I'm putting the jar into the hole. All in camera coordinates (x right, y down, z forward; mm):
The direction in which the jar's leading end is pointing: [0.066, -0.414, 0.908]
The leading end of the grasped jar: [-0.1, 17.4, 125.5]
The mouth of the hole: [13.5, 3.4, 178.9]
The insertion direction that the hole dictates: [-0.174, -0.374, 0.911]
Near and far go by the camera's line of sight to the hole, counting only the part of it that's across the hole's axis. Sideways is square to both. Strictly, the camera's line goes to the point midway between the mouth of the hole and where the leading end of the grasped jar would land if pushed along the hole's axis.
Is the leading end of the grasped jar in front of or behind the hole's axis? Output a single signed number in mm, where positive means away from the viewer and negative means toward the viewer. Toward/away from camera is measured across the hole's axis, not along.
-16

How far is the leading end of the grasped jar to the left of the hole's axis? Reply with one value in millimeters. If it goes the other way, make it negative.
18

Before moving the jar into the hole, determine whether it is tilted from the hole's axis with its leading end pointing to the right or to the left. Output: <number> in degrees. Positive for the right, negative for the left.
13
